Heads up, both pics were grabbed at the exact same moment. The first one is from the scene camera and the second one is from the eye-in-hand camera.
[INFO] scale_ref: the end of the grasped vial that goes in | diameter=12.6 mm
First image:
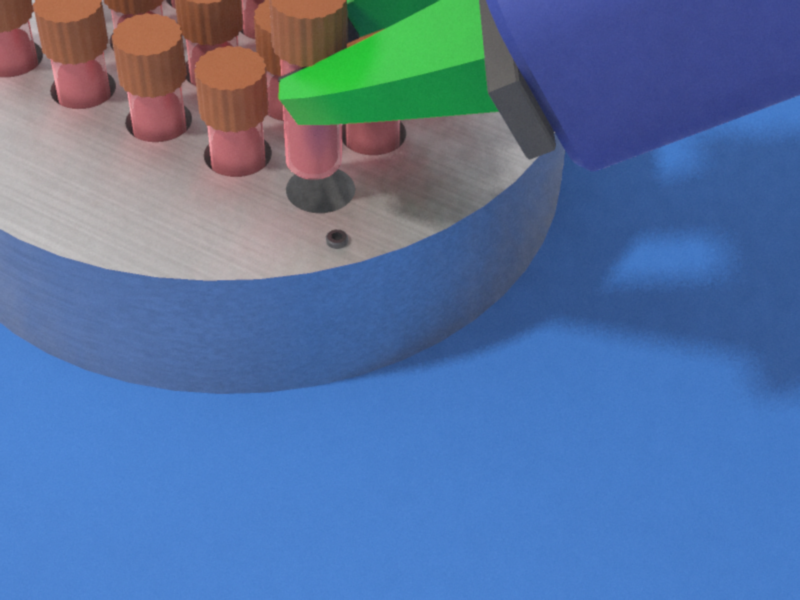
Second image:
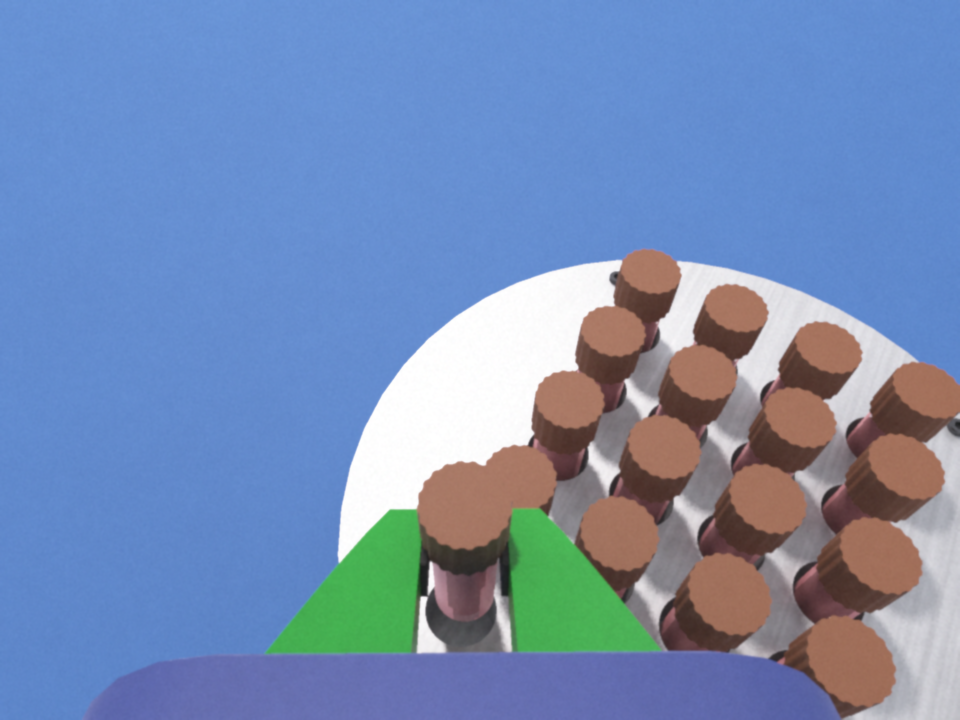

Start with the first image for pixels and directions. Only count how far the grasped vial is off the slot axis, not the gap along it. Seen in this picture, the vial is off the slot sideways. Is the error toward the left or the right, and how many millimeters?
Toward the left, 1 mm

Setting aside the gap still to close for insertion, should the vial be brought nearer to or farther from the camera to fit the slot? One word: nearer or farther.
nearer

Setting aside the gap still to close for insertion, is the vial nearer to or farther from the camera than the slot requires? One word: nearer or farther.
farther

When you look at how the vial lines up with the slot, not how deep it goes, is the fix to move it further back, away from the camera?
No
